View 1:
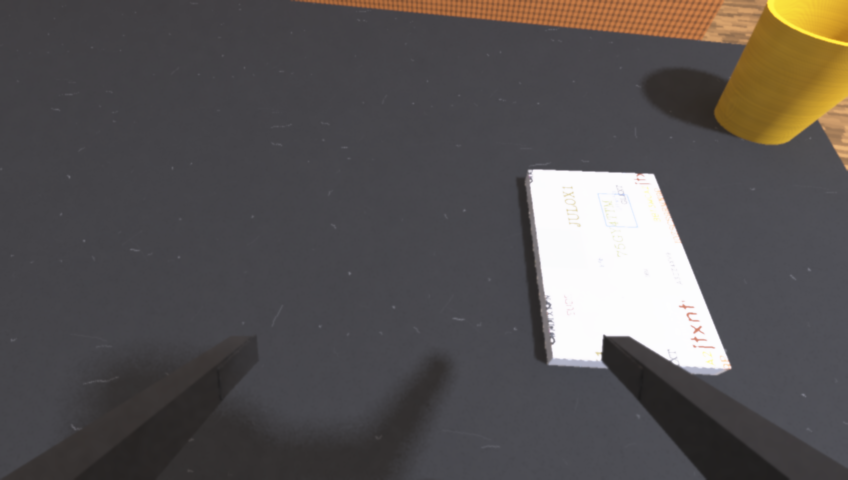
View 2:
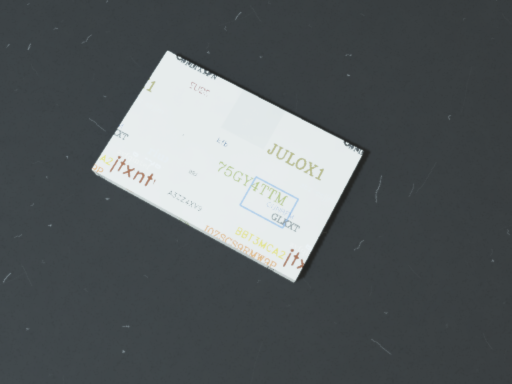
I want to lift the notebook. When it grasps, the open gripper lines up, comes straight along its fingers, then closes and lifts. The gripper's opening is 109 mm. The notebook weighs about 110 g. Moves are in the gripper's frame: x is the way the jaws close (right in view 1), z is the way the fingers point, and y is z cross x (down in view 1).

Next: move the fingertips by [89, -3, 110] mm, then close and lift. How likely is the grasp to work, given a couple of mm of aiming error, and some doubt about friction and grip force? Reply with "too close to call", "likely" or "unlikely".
unlikely
